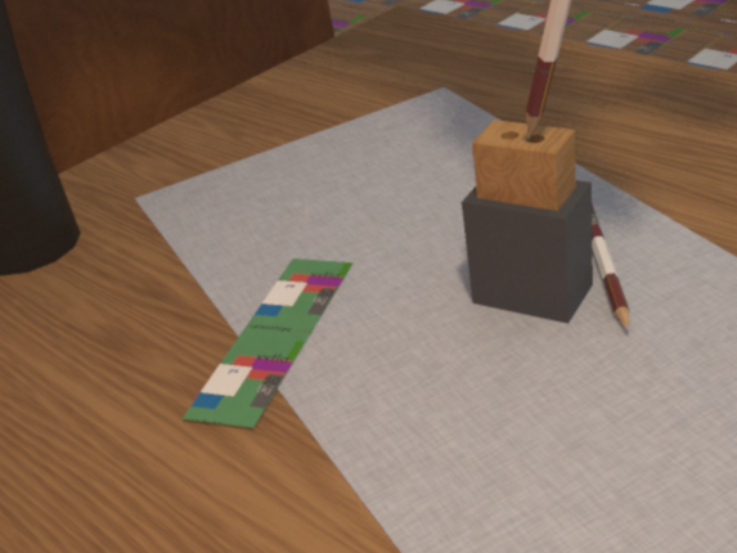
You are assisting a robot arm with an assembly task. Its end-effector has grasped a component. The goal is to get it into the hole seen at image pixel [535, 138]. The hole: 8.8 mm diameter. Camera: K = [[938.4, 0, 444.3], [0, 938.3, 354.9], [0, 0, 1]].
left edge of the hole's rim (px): [526, 139]

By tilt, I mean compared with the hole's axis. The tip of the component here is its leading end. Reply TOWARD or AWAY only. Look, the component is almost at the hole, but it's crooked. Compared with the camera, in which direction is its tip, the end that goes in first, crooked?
AWAY

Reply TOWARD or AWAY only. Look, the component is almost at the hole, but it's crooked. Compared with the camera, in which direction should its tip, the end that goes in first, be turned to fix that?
TOWARD
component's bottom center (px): [528, 138]
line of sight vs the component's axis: 49°
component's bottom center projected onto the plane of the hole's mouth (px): [528, 143]

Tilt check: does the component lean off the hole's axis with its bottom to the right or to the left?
left
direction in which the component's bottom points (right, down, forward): [-0.11, 0.56, 0.82]
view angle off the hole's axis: 63°
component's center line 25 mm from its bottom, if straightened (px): [525, 88]
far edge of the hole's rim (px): [535, 134]
